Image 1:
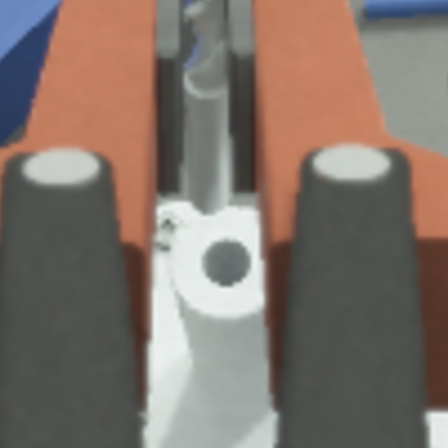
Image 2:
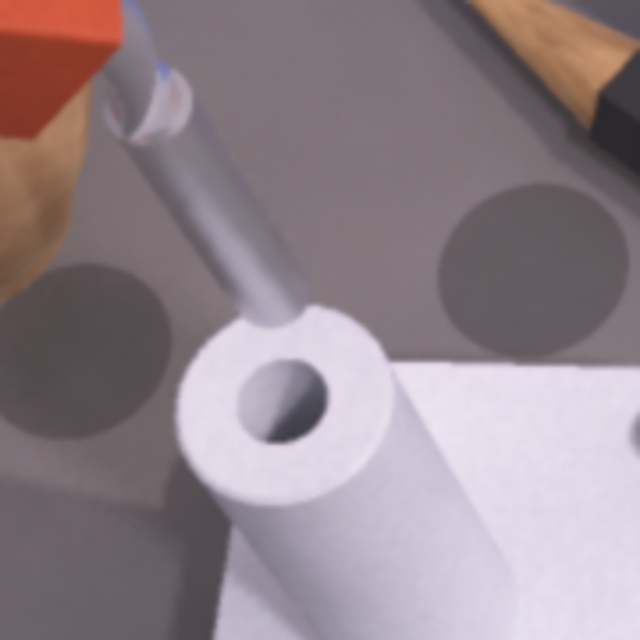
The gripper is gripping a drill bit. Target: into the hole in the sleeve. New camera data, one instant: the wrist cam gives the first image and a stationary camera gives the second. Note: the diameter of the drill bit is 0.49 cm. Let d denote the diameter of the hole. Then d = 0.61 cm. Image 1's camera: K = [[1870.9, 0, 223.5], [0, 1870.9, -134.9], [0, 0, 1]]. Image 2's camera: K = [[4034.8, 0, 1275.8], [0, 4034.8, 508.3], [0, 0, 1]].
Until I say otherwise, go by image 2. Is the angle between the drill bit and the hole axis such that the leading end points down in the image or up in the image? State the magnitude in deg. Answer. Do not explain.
up, 4.2°

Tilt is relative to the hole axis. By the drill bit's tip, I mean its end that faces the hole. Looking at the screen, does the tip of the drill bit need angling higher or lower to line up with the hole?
Lower

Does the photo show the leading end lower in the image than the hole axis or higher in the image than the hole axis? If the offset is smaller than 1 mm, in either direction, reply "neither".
higher

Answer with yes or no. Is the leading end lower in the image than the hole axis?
no

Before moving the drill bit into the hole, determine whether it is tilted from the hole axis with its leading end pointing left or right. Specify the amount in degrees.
left, 2.0°

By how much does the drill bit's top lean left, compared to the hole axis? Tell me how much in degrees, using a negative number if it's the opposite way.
-2.0

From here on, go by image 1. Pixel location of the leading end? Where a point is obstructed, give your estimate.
[208, 197]

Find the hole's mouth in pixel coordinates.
[226, 262]

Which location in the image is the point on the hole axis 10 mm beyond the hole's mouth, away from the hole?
[220, 230]

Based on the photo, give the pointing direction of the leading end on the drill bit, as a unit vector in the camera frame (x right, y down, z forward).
[0.00, 0.57, 0.82]

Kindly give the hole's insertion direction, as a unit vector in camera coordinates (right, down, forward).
[0.07, 0.55, 0.83]

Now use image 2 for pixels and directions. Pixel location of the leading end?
[275, 294]

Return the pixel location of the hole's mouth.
[282, 401]

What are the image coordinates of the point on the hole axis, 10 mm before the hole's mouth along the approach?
[239, 337]

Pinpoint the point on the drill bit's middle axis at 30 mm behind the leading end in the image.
[143, 98]

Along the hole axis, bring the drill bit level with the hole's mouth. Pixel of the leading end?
[328, 379]

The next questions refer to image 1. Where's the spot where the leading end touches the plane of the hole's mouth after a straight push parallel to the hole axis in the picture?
[217, 238]
